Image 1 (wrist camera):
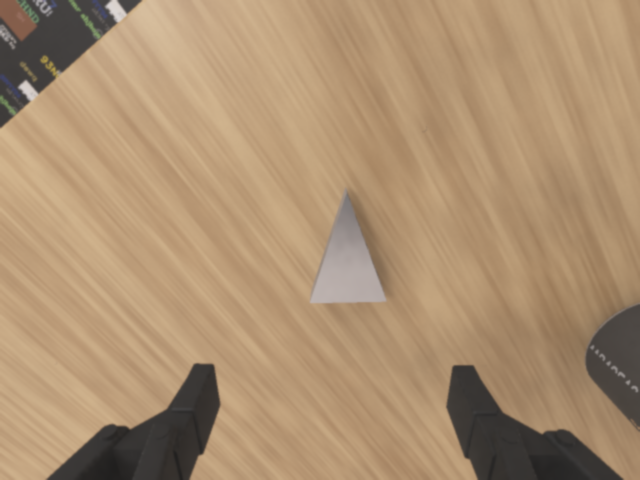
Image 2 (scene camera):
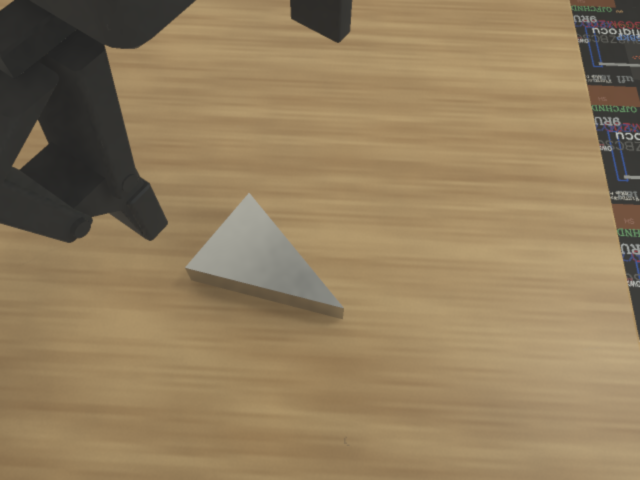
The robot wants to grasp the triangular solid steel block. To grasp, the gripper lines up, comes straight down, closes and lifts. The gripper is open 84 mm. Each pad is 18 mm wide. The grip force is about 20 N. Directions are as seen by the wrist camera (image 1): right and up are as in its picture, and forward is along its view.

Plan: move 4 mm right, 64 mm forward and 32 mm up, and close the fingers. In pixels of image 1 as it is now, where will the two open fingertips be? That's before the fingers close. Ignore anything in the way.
(258, 278) and (413, 278)

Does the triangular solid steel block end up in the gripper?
No
